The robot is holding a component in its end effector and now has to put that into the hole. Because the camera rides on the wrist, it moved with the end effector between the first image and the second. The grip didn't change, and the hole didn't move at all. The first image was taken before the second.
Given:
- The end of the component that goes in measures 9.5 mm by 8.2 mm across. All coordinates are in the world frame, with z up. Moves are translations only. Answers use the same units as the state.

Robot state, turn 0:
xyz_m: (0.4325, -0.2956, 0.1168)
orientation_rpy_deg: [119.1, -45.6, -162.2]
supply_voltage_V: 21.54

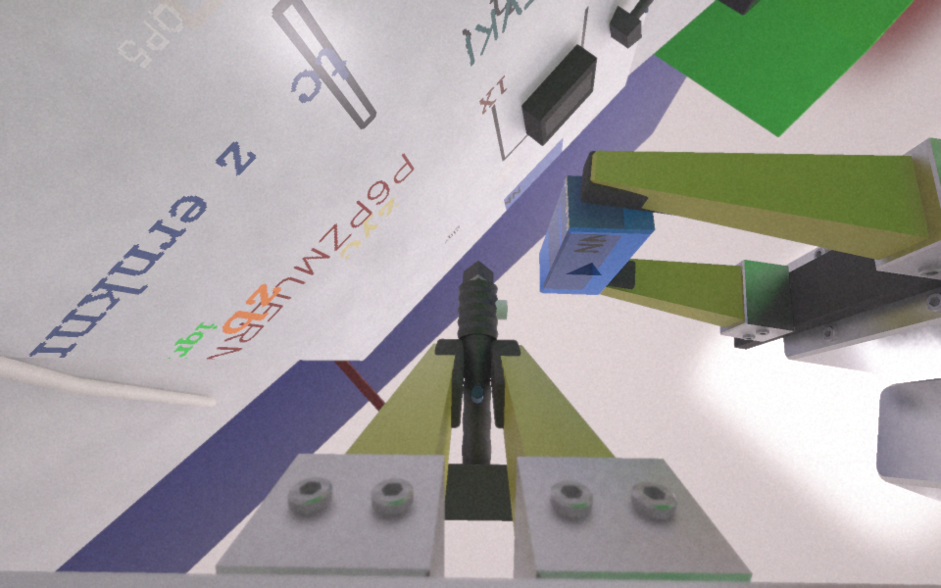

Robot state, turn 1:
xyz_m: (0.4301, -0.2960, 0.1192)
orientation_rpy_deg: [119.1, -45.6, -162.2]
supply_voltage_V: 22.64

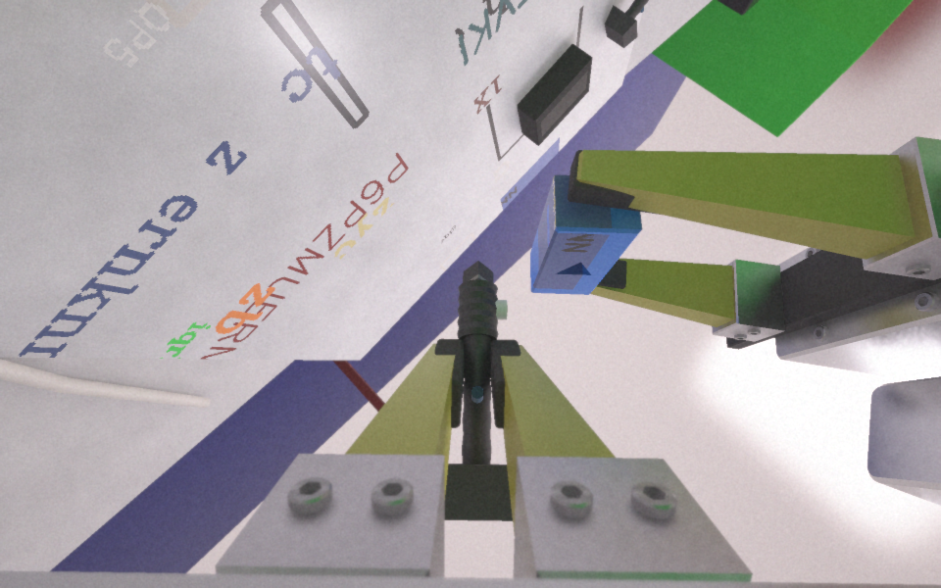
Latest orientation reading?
[119.1, -45.6, -162.2]

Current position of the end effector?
(0.4301, -0.2960, 0.1192)

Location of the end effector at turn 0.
(0.4325, -0.2956, 0.1168)
